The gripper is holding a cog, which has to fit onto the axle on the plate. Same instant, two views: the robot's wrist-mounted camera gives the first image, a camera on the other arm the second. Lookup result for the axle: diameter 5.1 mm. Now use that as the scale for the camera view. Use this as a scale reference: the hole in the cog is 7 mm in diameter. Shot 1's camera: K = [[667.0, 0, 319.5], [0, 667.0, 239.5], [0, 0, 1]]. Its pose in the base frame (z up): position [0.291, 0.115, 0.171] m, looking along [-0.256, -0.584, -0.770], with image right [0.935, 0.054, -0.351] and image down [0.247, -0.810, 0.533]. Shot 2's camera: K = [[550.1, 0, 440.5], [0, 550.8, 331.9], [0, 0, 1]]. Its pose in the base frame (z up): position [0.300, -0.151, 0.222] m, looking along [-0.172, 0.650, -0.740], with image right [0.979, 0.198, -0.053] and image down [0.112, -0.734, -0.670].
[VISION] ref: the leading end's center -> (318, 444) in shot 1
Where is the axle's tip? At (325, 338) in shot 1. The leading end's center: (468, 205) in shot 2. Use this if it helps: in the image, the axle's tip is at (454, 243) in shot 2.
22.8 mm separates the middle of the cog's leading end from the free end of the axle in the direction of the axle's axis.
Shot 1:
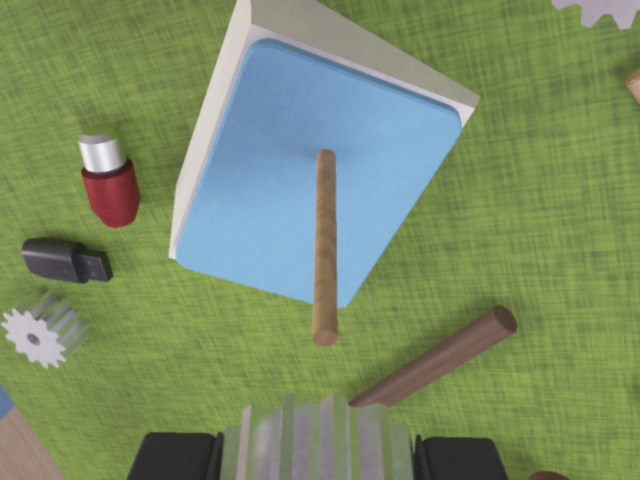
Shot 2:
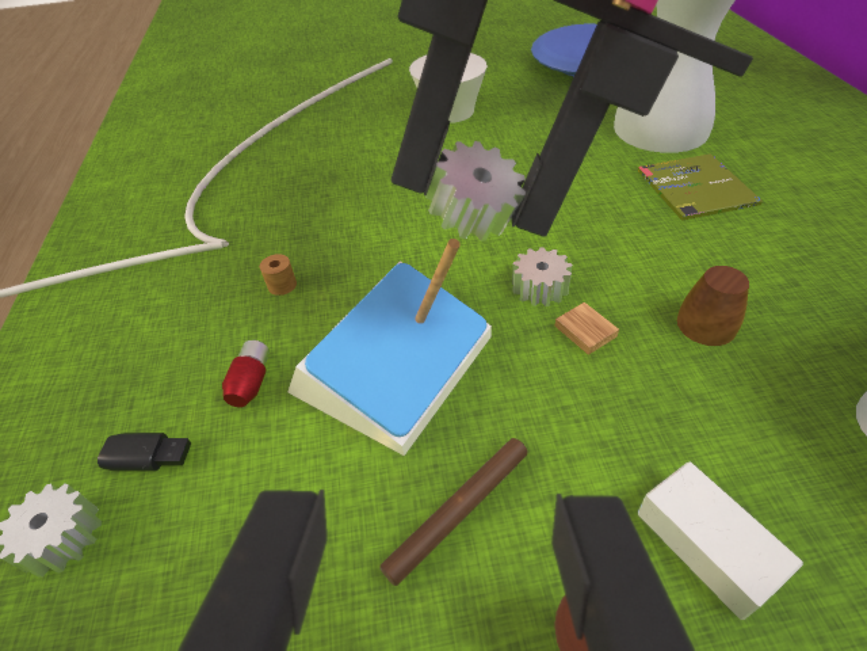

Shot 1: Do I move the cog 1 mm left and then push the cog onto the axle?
No. That move goes the wrong way. Shift the cog 1 mm right. Then push it straight on.
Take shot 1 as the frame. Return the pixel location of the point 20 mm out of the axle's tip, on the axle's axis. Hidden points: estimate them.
(324, 428)
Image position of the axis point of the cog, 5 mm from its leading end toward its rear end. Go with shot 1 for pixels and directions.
(317, 471)
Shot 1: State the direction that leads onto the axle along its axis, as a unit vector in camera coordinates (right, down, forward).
[0.01, -0.68, 0.73]
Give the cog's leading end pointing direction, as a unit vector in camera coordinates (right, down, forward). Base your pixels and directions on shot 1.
[0.00, -0.69, 0.72]
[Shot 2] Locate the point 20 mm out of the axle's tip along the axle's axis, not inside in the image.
(469, 210)
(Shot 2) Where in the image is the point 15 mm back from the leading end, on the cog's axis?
(481, 176)
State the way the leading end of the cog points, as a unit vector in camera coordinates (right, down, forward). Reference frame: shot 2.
[-0.27, 0.48, 0.84]
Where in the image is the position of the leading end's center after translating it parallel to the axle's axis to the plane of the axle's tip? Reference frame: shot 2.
(451, 243)
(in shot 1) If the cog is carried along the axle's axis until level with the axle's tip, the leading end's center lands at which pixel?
(319, 340)
